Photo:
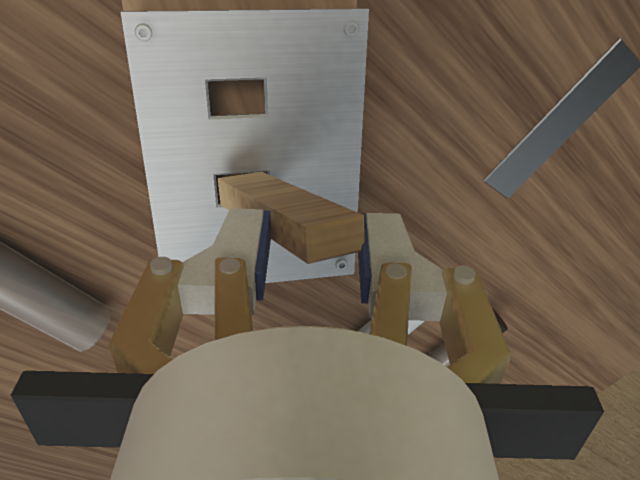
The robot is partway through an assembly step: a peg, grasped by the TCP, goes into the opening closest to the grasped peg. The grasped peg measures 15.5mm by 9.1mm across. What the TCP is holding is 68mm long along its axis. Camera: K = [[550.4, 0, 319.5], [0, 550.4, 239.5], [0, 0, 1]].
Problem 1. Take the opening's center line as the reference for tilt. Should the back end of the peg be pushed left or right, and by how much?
Left, 17°
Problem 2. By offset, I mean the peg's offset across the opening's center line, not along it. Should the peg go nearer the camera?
No
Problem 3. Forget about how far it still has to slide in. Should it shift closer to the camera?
No
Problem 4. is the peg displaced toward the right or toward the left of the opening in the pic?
toward the left
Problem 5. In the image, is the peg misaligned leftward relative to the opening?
Yes
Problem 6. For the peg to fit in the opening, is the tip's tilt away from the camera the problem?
Yes
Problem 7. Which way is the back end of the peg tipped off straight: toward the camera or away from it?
The back end is tipped toward the camera.
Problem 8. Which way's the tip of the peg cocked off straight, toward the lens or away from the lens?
Away
